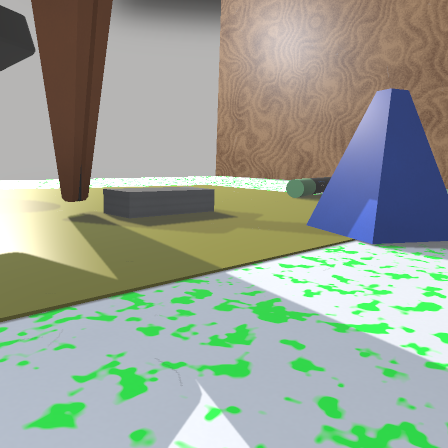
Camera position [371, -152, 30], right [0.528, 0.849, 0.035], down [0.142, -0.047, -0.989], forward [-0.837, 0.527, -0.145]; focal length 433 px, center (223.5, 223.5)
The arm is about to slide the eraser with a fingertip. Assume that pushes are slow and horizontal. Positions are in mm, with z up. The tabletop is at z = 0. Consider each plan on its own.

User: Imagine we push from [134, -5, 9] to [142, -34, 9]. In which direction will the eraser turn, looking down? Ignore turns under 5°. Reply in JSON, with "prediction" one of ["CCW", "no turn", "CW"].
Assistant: {"prediction": "no turn"}

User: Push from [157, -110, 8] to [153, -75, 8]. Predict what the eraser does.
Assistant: It slides along with almost no turn.

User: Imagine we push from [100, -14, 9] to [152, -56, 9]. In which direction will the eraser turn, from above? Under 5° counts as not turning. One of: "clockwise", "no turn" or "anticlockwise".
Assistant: clockwise

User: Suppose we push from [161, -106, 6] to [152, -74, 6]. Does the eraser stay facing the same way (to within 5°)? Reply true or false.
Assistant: true

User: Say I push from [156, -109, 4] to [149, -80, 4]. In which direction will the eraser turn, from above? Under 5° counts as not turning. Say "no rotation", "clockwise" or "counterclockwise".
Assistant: no rotation

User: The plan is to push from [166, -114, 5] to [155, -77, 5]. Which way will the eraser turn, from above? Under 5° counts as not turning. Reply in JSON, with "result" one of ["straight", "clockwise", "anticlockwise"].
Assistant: {"result": "straight"}

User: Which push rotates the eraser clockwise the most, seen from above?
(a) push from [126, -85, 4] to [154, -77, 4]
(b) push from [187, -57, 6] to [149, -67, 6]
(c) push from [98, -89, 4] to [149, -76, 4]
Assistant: (b)
